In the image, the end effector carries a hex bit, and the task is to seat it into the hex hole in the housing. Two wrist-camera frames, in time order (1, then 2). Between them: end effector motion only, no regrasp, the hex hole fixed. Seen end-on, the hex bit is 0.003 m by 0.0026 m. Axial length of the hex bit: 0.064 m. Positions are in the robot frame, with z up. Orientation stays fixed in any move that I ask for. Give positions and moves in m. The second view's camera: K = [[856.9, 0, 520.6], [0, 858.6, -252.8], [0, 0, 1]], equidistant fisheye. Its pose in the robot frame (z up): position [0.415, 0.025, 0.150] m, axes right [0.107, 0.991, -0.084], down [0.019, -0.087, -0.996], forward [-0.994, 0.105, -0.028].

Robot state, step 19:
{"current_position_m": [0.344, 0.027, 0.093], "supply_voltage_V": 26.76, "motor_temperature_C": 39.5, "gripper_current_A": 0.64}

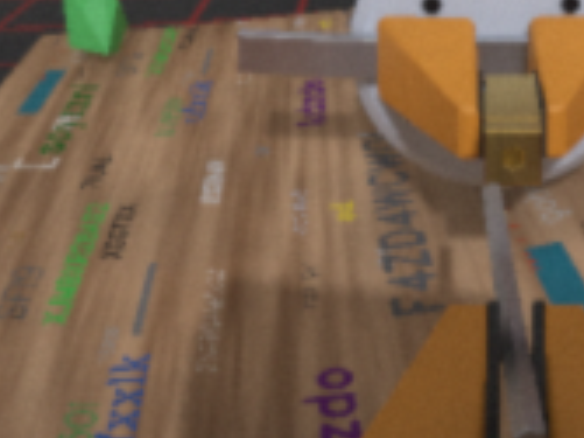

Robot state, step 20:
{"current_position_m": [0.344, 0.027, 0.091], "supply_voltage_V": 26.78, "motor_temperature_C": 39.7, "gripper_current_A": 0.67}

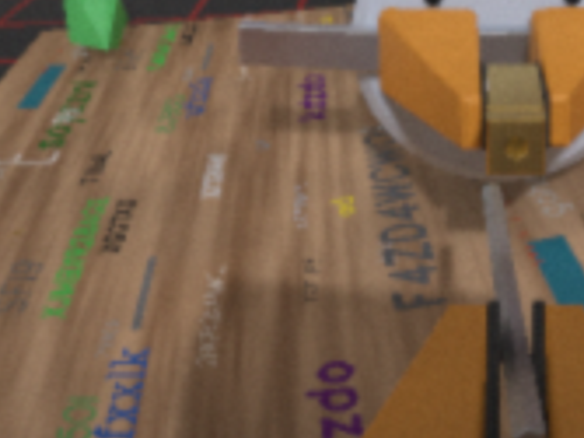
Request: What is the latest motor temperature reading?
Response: 39.7 C

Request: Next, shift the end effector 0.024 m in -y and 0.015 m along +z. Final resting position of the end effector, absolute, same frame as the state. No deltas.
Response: [0.344, 0.003, 0.106]
